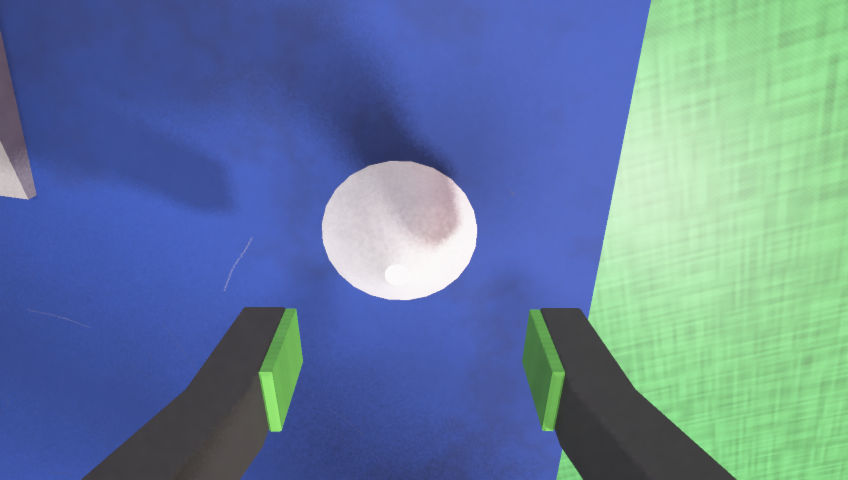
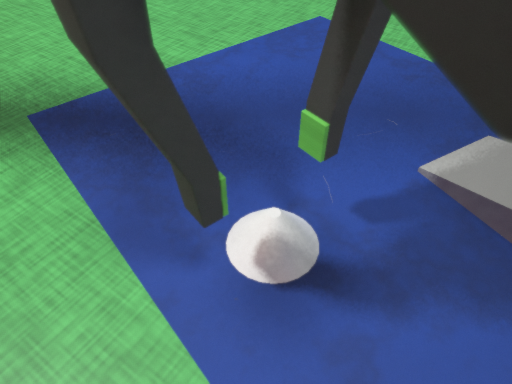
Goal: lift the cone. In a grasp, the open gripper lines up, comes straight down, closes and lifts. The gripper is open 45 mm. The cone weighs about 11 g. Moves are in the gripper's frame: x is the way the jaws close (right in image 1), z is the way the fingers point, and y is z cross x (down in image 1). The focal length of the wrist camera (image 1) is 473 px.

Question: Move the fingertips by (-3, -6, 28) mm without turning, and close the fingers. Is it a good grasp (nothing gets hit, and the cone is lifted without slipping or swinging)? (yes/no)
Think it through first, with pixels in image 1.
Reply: Open fingertips: (309, 242) and (491, 243)
Their height above the table: 15 mm
Way in: clear.
The fingers overlap it by 6 mm from their tips.
They meet a corner or a slope.
That's too steep for friction to hold.
Answer: no
